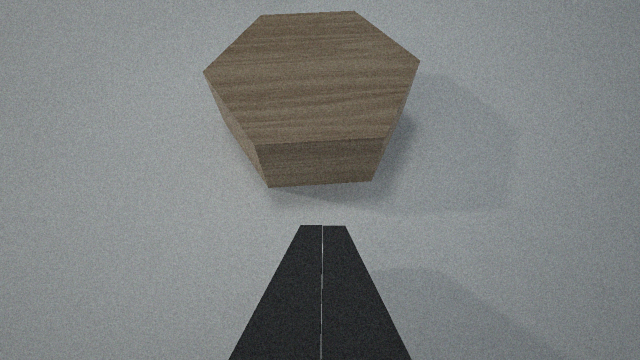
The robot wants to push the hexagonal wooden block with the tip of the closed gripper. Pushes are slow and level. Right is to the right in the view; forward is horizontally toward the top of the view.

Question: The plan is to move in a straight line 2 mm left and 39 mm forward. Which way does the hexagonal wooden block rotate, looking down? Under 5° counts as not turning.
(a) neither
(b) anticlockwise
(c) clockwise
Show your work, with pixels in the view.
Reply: The push goes from (322, 238) to (317, 137).
In the view, it goes mostly up.
The center of mass is at (313, 94).
The push's line passes through the center of mass.
Pushing up, through the center of mass, slides it with almost no turn.
Answer: a

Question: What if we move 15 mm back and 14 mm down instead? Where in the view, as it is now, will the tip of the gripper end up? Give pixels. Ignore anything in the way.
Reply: (322, 296)
